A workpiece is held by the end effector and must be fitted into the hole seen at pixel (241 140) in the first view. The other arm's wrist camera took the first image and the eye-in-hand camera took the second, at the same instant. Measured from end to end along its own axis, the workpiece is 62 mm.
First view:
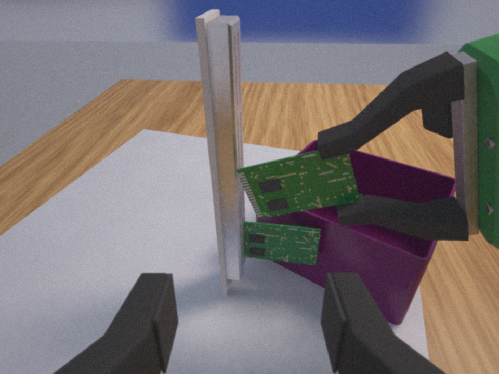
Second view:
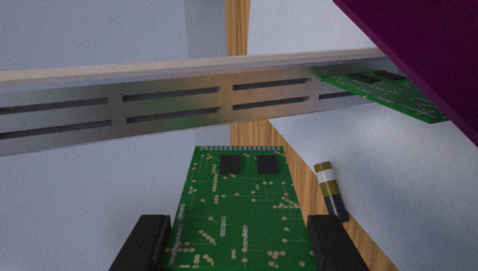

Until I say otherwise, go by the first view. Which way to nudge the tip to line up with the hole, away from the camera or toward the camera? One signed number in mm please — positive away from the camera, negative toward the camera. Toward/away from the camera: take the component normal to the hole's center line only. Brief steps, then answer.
The first view: tip at [247, 195], hole at [241, 140]
The second view: tip at [239, 147], hole at [174, 93]
Let g be the gap along the axis, d the offset away from the first view's camera, and s the offset downward in the first view
s ≈ 33.1 mm
In the first view it looks 5.7 mm out along the axis: 0.98 g + 0.18 d - 0.01 s = 5.7
In the second view it looks 12.0 mm across the axis (right is positive): 0.83 d + 0.55 s = 12.0
Solving: g = 7.5 mm, d = -7.5 mm
So: 7.5
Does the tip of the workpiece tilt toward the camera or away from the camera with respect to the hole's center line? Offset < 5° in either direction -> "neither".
away
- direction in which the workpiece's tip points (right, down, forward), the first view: [-0.92, 0.20, 0.34]
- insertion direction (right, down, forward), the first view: [-0.99, -0.08, 0.14]
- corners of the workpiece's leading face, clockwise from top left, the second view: [195, 145], [282, 145], [282, 149], [195, 149]
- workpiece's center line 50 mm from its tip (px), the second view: [239, 231]
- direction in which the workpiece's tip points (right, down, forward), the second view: [0.00, -0.43, 0.90]
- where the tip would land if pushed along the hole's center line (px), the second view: [233, 140]
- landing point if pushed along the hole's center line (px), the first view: [235, 193]
